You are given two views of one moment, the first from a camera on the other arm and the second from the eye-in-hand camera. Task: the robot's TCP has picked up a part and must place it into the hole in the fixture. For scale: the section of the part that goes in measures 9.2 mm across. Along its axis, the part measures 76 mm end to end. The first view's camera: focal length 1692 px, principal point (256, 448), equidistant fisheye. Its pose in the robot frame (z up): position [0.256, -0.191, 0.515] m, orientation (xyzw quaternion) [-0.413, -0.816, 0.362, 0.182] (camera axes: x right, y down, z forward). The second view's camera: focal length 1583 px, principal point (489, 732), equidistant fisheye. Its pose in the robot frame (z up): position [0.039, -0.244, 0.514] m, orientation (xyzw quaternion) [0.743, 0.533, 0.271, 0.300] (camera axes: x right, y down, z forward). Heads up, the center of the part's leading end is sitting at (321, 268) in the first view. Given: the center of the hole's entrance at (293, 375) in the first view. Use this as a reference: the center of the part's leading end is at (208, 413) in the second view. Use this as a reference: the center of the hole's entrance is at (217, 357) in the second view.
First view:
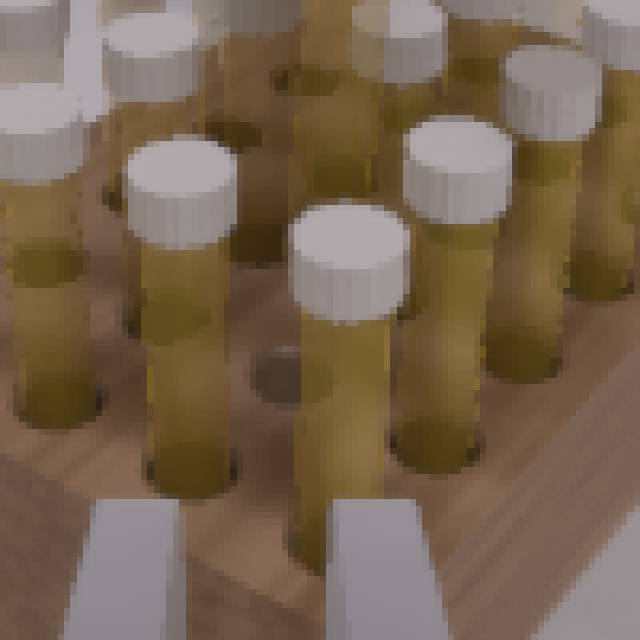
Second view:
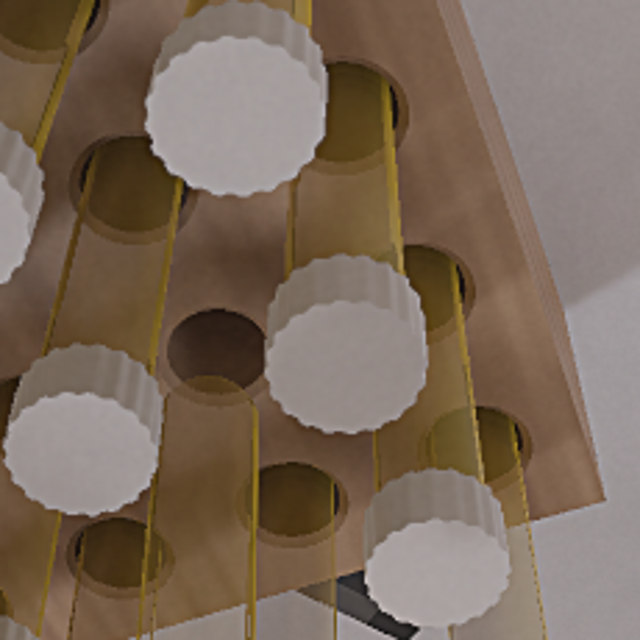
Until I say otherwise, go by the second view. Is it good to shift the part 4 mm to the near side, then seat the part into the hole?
Not yet. That move goes the wrong way. Swing the part's tail end 3° to the far side, pivoting on its tip. Move the part 4 mm to the far side. Then push it straight in.
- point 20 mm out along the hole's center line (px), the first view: (295, 245)
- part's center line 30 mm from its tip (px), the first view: (342, 51)
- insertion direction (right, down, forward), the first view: [0.00, 0.74, 0.67]
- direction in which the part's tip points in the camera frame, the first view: [-0.06, 0.75, 0.66]
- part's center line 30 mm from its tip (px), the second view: (197, 621)
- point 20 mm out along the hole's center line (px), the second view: (206, 478)
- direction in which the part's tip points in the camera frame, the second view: [-0.11, -0.70, 0.71]
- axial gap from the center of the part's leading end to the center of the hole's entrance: 15 mm
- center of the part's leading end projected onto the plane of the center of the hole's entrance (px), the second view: (216, 326)
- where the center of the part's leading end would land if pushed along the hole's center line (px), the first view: (318, 364)
